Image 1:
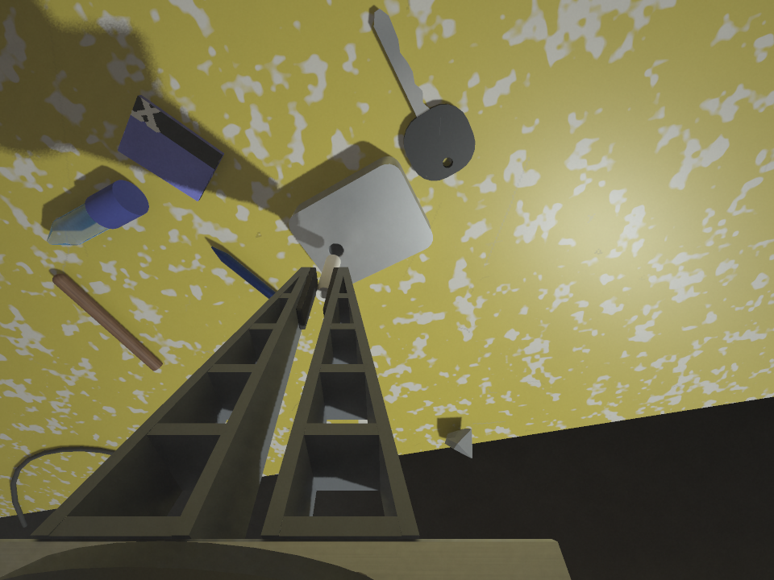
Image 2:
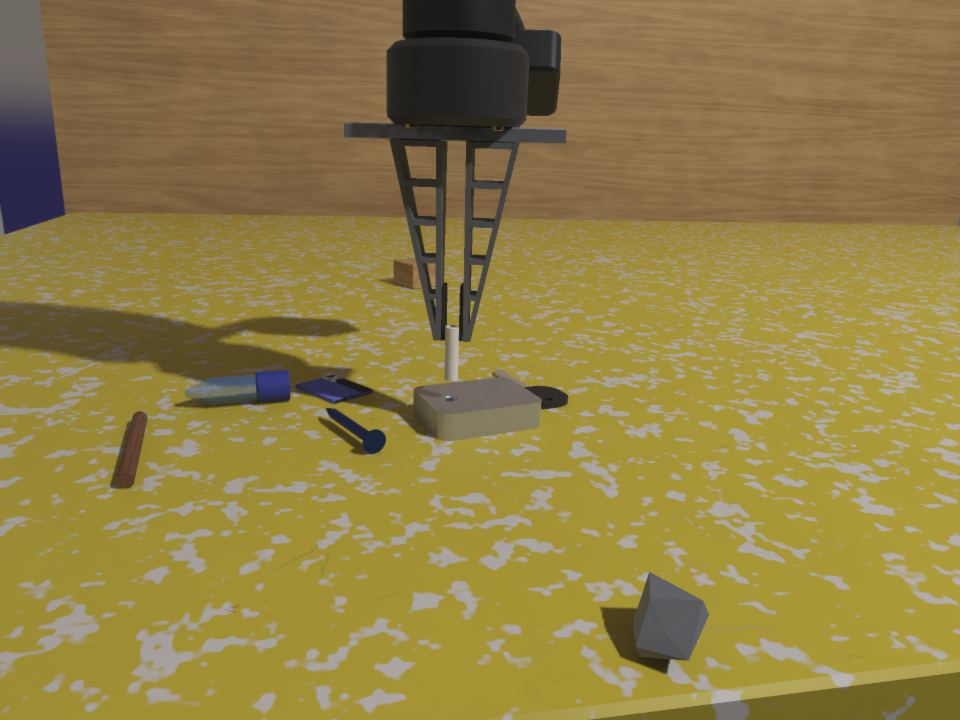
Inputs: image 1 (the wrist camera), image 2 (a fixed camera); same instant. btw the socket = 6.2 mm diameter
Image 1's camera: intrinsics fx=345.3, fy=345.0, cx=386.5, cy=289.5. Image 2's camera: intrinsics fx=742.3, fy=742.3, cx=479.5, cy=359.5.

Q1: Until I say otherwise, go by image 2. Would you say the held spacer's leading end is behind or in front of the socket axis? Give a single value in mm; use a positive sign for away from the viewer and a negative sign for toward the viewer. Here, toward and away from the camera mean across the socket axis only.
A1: 0.1
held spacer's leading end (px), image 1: [333, 261]
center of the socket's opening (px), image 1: [336, 250]
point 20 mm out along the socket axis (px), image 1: [329, 275]
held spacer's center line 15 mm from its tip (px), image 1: [327, 281]
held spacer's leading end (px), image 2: [451, 378]
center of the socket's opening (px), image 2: [450, 399]
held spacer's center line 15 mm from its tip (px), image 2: [451, 346]
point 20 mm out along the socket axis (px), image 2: [451, 356]
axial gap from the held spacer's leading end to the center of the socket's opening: 9.4 mm
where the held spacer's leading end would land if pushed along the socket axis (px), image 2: [450, 398]
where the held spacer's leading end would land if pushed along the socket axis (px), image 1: [335, 250]
